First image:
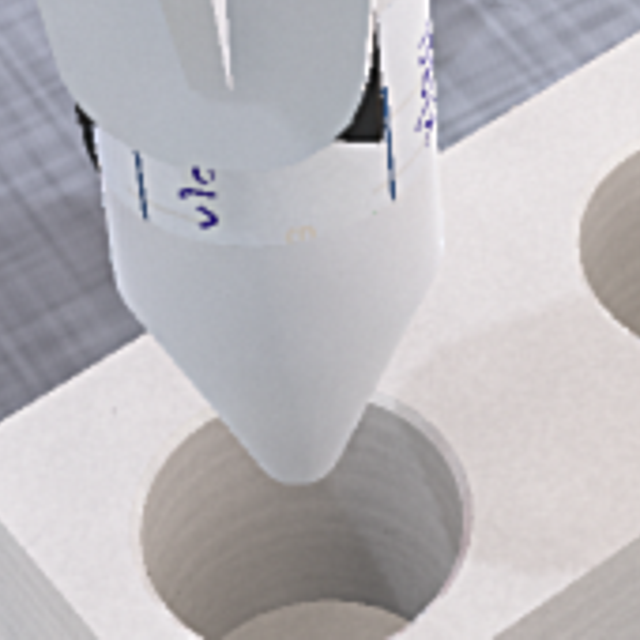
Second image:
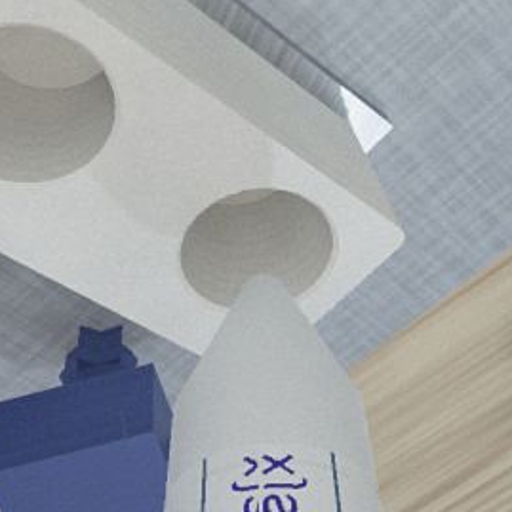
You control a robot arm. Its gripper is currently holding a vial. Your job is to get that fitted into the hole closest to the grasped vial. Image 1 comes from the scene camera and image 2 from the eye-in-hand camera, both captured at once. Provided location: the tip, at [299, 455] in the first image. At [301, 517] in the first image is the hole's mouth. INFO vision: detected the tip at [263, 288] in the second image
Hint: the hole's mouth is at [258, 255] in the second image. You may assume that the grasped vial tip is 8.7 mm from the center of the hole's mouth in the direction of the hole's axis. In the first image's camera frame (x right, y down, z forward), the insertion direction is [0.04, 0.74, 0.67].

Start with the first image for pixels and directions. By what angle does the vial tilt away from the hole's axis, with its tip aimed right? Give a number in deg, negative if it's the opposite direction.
0.0

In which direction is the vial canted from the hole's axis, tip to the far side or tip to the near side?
near side

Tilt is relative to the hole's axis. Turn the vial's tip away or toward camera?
away
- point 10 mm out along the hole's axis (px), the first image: [293, 447]
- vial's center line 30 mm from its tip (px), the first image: [273, 196]
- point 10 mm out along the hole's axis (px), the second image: [266, 295]
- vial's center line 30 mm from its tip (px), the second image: [270, 455]
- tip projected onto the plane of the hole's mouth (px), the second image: [256, 254]
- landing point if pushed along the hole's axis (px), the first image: [305, 515]
